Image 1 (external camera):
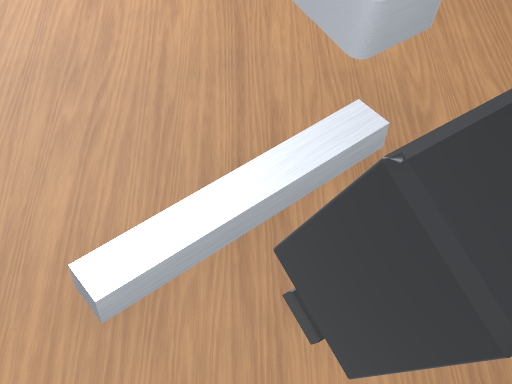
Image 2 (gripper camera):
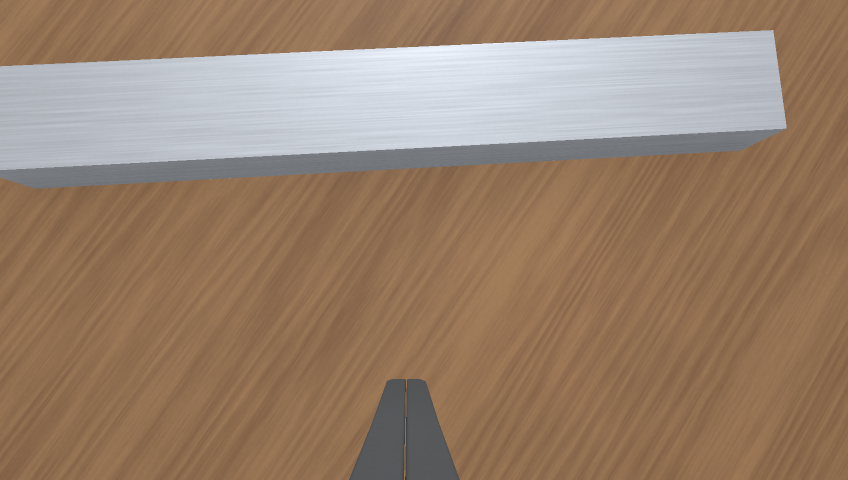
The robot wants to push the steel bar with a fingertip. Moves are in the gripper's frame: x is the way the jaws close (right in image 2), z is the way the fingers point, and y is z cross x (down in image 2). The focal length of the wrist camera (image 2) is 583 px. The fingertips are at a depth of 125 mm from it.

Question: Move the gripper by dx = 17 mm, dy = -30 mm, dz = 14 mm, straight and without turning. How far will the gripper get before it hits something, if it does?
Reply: All the way

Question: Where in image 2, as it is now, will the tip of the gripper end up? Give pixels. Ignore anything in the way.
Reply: [485, 236]
